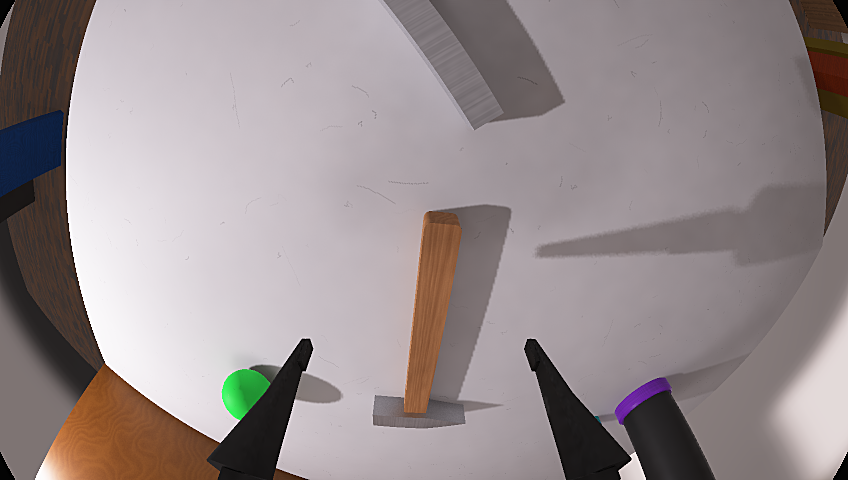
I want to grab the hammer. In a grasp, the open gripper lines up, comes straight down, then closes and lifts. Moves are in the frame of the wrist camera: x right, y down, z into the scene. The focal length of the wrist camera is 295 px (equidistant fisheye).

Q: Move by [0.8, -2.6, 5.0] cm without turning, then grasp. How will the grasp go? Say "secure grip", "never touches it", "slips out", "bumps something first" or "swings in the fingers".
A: swings in the fingers

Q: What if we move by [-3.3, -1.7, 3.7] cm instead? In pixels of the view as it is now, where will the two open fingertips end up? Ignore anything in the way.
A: [282, 291] and [449, 295]

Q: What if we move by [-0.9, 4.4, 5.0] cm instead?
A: [332, 378] and [483, 380]

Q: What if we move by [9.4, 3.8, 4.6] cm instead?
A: [488, 375] and [615, 357]

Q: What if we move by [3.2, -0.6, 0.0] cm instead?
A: [378, 334] and [584, 325]
